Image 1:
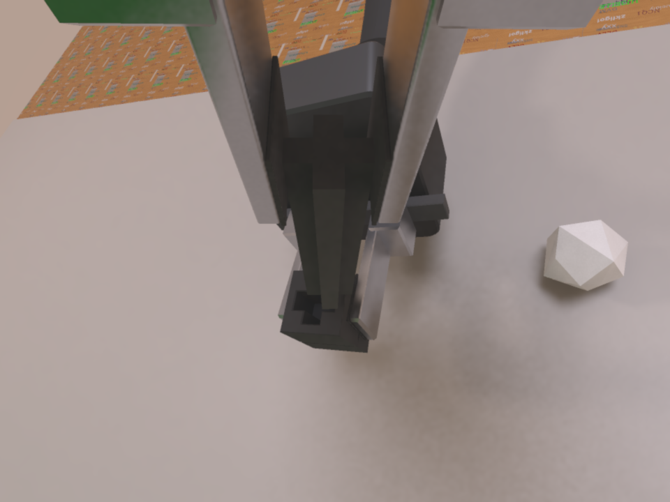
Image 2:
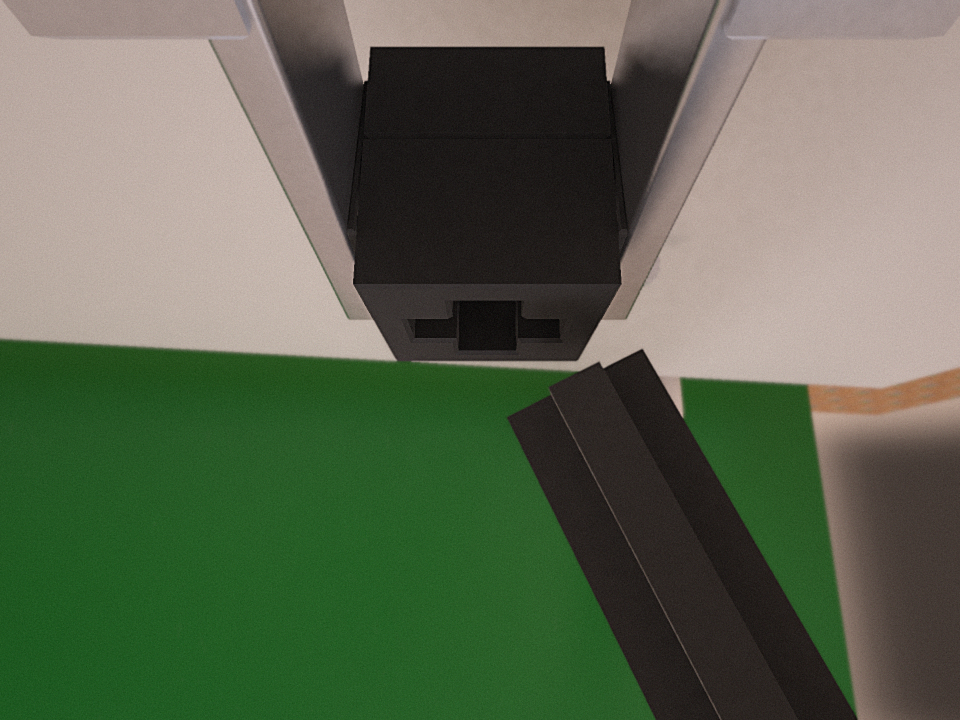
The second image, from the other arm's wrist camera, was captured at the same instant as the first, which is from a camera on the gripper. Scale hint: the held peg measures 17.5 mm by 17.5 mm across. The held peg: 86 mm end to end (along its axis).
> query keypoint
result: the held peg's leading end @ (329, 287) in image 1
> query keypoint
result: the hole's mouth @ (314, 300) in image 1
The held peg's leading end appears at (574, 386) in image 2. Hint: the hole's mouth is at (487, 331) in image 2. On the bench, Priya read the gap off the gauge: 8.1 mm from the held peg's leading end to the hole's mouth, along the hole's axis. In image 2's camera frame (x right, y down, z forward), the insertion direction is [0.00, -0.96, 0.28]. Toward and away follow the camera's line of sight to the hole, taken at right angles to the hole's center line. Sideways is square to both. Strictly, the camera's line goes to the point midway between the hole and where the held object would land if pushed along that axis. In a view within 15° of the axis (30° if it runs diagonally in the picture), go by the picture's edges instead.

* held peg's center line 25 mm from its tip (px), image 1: (329, 264)
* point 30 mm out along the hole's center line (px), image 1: (276, 274)
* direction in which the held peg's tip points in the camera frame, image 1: [-0.02, 0.39, 0.92]
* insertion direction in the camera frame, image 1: [0.41, 0.42, 0.81]
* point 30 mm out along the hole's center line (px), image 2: (487, 578)
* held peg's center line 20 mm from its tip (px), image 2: (658, 544)
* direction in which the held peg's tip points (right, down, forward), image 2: [-0.43, -0.87, 0.25]
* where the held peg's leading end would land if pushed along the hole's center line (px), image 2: (571, 323)
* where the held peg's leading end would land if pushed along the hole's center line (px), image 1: (338, 294)

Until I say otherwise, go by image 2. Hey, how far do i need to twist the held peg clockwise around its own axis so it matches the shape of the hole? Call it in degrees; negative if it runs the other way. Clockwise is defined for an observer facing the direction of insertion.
10

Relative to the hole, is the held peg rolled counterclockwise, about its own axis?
yes

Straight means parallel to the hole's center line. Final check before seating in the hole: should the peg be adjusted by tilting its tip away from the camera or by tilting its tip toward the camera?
It should be adjusted by tilting its tip 2° away from the camera.

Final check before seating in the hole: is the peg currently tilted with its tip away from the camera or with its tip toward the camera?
It is tilted with its tip 2° toward the camera.

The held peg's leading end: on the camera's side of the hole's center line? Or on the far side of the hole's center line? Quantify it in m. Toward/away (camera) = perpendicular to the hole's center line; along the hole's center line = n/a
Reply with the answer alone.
camera's side, 0.0022 m

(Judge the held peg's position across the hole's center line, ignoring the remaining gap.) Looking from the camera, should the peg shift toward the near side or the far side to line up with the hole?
Far side

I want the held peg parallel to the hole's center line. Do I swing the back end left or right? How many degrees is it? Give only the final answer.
left, 25 deg

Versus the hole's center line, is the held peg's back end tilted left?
no

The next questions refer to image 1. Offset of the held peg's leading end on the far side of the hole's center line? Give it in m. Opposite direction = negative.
-0.0074
